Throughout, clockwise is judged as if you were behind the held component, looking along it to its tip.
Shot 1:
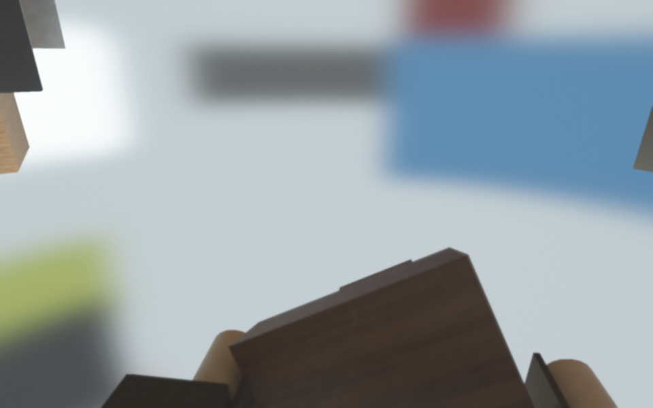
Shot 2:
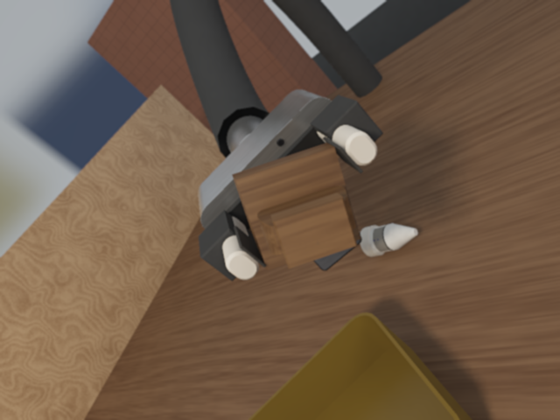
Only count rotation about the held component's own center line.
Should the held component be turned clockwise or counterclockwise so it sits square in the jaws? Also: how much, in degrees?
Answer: Clockwise, 27 deg

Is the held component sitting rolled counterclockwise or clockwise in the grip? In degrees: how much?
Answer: Counterclockwise, 27 deg
